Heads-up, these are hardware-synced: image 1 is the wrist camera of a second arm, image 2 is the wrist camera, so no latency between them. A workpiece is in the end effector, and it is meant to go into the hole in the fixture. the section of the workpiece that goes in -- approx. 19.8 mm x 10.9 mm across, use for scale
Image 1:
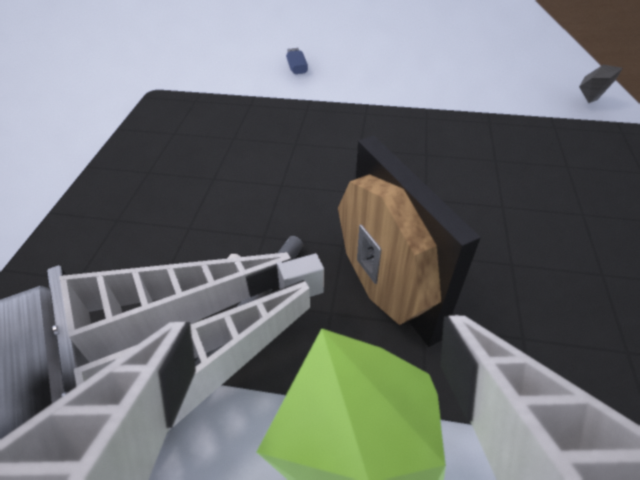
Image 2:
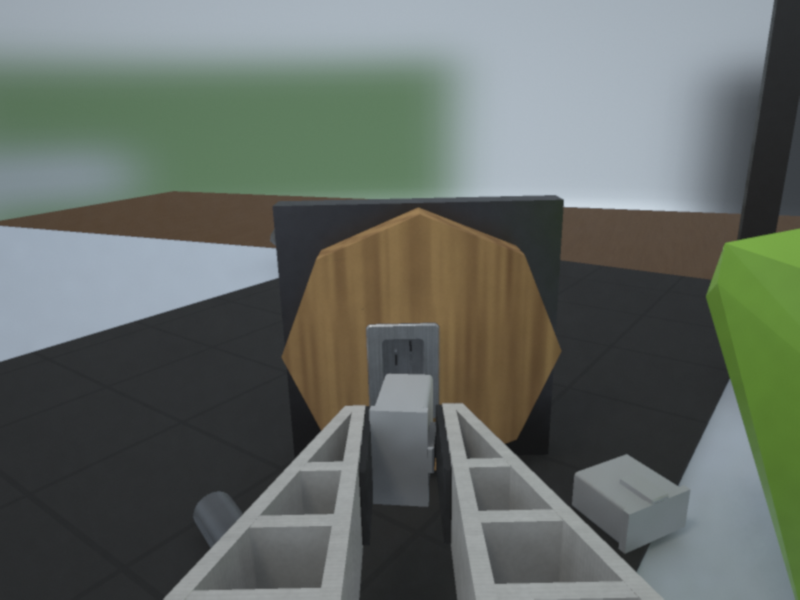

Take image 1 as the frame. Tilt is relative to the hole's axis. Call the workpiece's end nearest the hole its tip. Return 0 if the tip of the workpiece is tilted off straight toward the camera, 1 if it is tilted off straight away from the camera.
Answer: 0

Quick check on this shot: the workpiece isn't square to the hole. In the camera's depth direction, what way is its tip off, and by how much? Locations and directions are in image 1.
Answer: Toward the camera, 3°

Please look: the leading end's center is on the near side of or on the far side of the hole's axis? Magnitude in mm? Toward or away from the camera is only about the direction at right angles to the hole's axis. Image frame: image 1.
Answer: near side, 3.0 mm

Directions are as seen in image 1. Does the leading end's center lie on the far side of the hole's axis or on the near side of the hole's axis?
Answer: near side
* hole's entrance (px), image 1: [367, 255]
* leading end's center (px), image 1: [320, 273]
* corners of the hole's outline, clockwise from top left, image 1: [362, 234], [374, 249], [371, 275], [360, 260]
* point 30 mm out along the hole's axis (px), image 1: [316, 276]
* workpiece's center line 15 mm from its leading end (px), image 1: [291, 281]
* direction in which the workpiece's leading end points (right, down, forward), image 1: [0.94, -0.26, 0.23]
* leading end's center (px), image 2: [409, 413]
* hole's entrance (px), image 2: [403, 373]
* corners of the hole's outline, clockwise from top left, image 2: [381, 339], [424, 338], [425, 406], [383, 407]
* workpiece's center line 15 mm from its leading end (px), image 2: [402, 446]
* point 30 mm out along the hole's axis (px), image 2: [405, 427]
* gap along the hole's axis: 28.4 mm
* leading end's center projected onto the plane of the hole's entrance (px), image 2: [407, 363]
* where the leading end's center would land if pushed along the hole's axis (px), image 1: [368, 253]
